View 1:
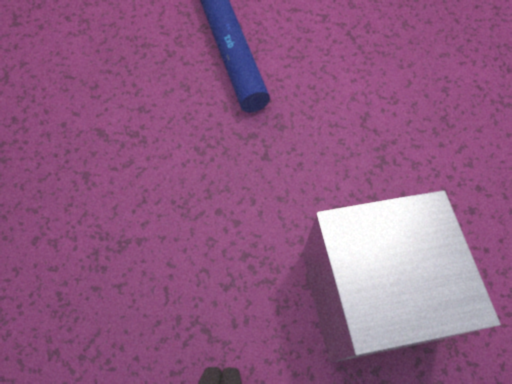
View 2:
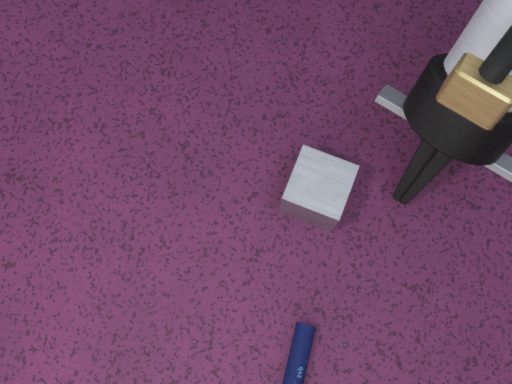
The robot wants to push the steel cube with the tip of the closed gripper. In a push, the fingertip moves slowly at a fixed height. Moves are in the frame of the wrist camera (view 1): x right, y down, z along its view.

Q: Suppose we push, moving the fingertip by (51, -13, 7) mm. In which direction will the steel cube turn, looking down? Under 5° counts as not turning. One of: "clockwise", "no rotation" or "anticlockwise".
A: anticlockwise

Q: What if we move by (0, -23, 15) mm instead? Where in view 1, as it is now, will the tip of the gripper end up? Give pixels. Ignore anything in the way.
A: (225, 303)
